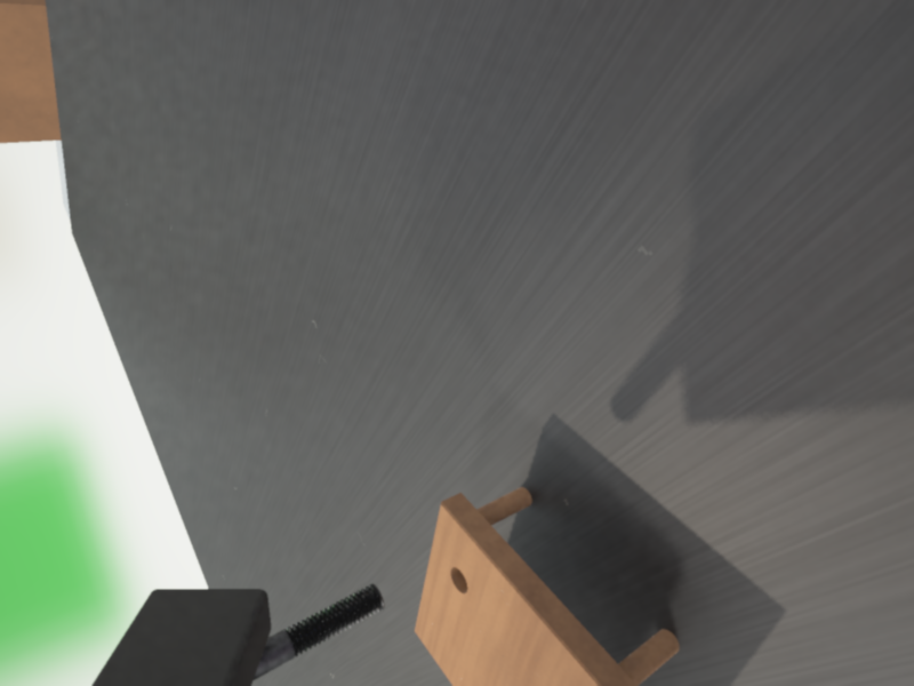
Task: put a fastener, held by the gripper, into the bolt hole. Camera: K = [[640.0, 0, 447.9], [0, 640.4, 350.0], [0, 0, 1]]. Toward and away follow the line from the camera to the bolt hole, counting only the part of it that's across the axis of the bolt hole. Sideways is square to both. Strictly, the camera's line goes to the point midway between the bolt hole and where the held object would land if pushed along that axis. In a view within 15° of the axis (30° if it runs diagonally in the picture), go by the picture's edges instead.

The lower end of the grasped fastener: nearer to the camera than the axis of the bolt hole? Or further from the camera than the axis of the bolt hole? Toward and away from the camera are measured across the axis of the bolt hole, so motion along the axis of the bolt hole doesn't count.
nearer

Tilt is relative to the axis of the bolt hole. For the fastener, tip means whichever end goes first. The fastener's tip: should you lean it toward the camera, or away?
away

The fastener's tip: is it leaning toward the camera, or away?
toward

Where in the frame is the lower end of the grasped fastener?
[378, 596]

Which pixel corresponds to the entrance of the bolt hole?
[459, 580]

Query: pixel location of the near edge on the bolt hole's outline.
[464, 577]

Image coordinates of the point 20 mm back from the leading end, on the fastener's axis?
[288, 643]

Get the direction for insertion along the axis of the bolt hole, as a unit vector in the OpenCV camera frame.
[0.79, -0.24, 0.56]

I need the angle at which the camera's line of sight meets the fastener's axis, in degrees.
74°

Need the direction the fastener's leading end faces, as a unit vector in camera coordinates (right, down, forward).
[0.82, -0.27, 0.50]

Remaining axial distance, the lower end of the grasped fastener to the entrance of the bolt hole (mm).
21.4 mm

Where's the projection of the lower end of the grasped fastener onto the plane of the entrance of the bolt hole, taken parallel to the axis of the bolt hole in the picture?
[457, 553]

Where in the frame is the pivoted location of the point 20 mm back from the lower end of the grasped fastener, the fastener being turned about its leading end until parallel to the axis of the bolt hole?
[290, 643]
